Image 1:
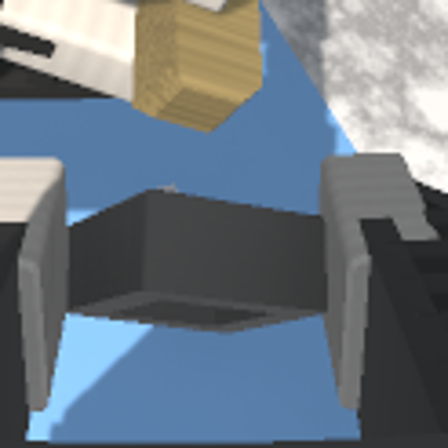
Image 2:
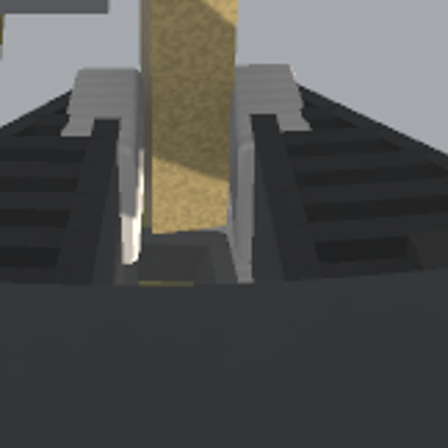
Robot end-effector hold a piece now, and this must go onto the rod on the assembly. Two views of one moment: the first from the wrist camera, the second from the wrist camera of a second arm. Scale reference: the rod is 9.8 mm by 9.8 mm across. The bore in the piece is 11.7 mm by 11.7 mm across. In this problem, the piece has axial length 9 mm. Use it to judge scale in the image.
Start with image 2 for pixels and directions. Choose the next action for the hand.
Tilt the piece's tail end 14° to the right and 2° toward the viewer, pivoting on its leading end. Move the piece 0.7 mm to the right. Then push it straight on.
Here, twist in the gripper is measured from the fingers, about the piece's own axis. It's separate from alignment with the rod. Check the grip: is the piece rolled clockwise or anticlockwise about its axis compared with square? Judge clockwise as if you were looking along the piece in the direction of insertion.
Clockwise
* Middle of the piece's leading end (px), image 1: (195, 222)
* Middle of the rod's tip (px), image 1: (196, 111)
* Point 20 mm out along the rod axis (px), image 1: (194, 293)
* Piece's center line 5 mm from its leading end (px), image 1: (192, 273)
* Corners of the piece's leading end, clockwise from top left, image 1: (65, 224), (148, 186), (333, 217), (232, 250)
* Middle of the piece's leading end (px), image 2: (176, 274)
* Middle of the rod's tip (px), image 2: (183, 214)
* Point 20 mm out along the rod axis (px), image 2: (180, 309)
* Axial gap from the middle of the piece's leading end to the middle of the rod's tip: 12.3 mm
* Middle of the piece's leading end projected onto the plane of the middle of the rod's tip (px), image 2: (178, 213)
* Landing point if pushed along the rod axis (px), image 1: (195, 114)
